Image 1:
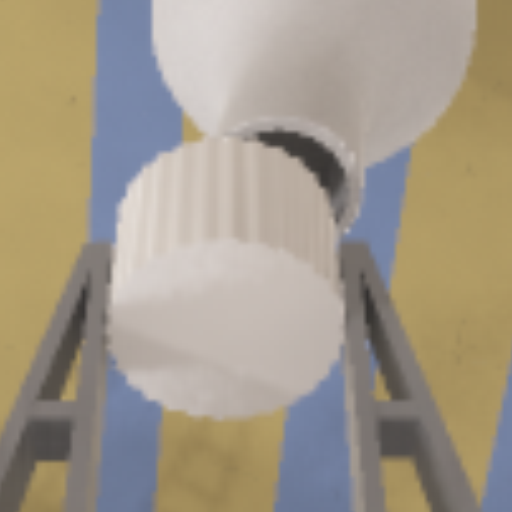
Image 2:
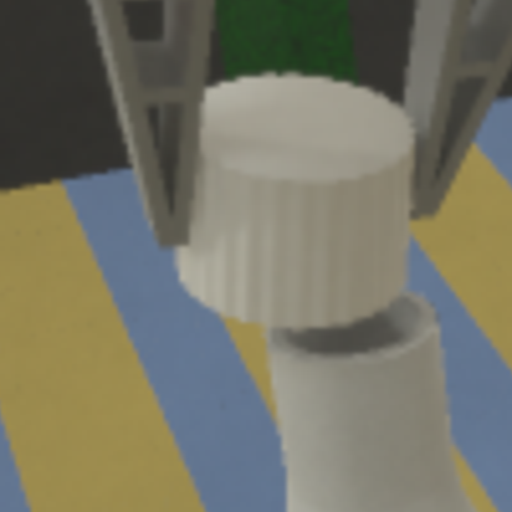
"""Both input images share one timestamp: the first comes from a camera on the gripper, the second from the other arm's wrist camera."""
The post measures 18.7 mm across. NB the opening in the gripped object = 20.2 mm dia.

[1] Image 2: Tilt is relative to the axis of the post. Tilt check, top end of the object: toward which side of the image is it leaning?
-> Right

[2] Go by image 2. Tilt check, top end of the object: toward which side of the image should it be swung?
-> Left

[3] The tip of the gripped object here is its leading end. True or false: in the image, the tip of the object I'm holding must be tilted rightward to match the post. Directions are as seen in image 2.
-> True

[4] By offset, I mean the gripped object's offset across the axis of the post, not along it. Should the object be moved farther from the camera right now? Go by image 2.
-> Yes

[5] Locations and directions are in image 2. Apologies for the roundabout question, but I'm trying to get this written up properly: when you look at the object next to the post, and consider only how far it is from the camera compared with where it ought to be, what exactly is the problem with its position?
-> It's too close to the camera

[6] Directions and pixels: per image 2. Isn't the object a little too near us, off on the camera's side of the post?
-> Yes

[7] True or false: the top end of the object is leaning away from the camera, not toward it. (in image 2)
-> False

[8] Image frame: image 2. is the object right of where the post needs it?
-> no
